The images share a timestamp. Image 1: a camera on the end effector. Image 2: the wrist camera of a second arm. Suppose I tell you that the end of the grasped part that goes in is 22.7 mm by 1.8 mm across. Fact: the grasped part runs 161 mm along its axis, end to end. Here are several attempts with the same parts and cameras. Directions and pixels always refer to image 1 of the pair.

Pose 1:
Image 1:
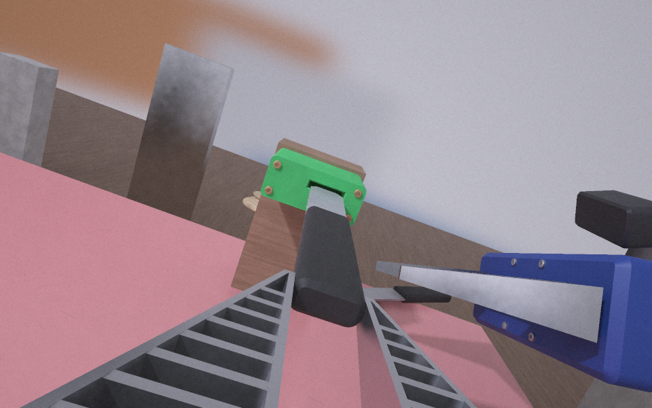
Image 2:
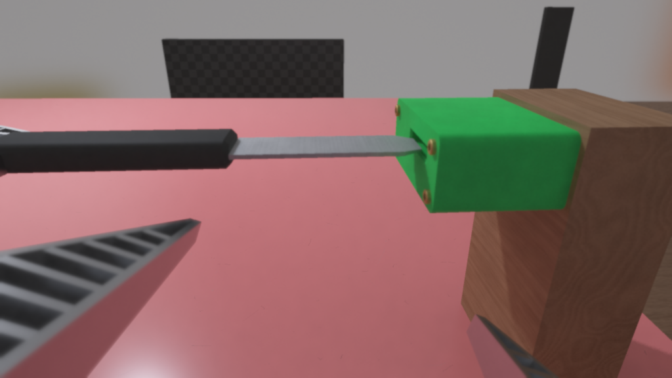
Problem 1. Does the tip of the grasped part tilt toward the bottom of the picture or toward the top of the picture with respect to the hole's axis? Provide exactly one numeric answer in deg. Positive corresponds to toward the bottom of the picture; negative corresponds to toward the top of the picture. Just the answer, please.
0
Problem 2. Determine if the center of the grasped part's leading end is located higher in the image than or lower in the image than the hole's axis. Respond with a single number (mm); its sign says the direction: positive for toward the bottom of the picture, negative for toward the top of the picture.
0.0
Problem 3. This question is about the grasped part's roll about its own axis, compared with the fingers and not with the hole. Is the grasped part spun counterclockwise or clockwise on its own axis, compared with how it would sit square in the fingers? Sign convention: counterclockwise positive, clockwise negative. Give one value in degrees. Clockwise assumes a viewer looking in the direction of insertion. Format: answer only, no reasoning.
0
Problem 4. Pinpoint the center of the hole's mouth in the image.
(326, 190)

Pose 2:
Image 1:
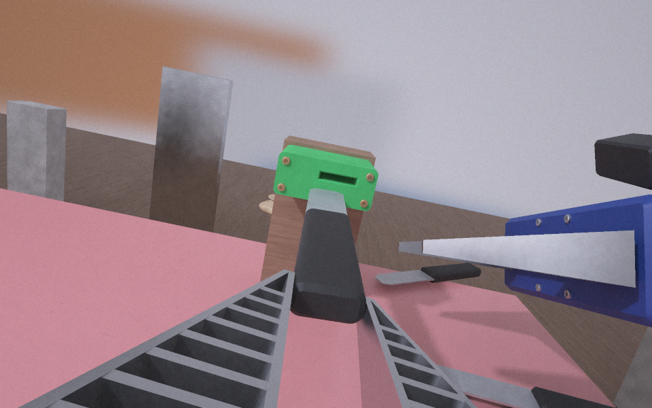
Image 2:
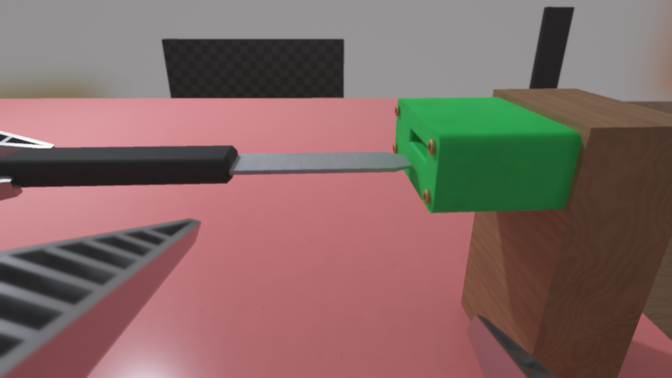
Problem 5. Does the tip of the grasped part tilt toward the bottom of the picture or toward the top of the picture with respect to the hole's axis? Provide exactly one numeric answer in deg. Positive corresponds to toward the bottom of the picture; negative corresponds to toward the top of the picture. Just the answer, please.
0
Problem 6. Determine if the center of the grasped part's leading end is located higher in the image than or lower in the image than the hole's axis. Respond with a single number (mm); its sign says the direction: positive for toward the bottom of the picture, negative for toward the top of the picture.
7.8
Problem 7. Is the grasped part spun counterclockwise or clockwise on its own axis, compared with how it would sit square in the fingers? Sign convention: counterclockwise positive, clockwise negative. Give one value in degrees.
10
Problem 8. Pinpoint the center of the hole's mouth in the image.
(338, 179)
